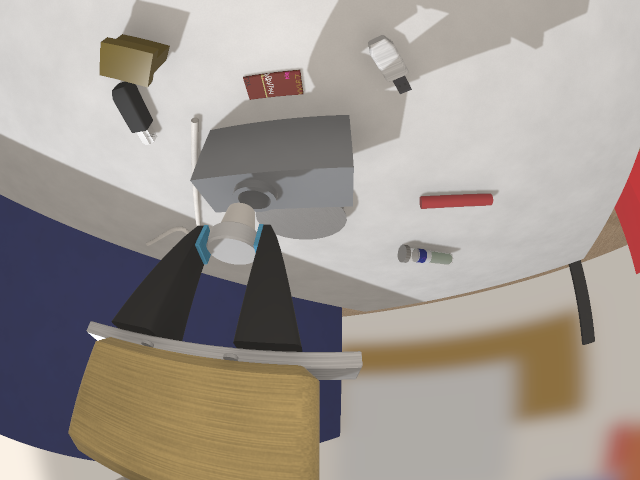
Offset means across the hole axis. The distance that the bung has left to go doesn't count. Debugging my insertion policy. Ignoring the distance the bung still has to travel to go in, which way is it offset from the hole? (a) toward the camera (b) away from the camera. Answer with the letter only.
a
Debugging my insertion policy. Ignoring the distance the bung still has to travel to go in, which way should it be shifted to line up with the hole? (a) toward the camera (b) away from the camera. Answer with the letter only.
b
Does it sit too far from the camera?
No.
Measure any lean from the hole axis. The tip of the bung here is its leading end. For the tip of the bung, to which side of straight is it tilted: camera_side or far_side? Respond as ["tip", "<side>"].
["tip", "far_side"]
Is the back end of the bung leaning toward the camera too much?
Yes
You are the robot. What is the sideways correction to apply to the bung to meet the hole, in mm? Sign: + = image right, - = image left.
+6.5 mm
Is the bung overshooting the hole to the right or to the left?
left
